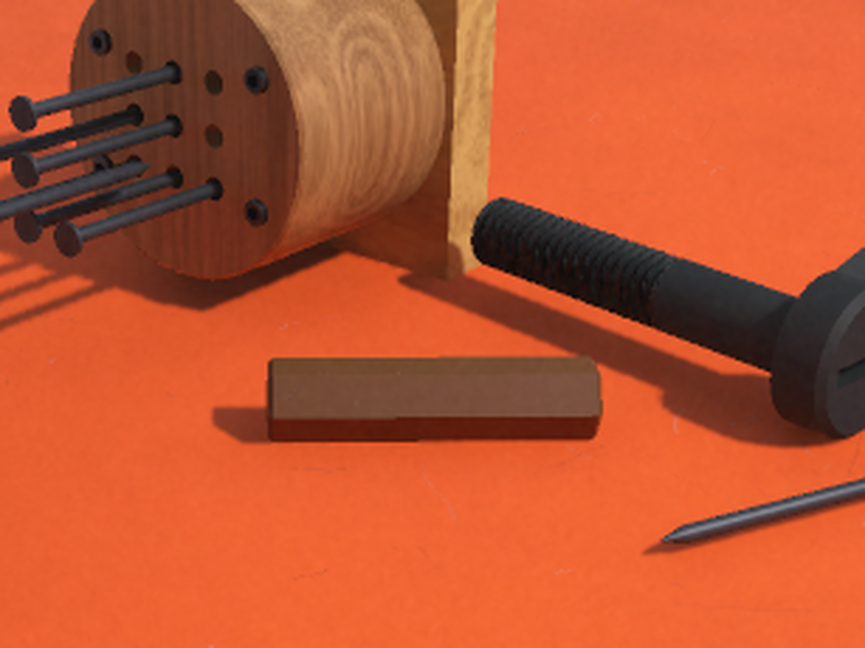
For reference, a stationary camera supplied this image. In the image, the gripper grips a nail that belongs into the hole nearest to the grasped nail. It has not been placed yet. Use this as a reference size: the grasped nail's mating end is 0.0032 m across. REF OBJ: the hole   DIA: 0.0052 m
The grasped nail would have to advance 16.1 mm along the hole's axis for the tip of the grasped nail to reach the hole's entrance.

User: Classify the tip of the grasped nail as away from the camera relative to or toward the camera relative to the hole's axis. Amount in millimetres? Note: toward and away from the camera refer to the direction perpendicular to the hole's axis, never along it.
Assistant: Away, 3.3 mm
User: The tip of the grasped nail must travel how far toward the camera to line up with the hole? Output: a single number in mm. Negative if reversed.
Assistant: 3.3
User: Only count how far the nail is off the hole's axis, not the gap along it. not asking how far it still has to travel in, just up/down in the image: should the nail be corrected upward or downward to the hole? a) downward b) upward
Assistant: b
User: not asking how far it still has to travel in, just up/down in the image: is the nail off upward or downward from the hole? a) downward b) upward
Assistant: a
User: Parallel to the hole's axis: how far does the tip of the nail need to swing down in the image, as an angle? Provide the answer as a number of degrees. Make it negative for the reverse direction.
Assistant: 0
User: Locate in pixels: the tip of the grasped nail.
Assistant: (150, 164)
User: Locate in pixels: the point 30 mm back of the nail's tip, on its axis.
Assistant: (39, 200)
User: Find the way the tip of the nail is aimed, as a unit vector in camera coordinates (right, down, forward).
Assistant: [0.61, -0.26, 0.75]
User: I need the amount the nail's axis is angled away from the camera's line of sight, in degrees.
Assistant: 47°
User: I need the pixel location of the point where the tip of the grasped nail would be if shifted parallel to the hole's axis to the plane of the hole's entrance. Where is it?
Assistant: (205, 146)
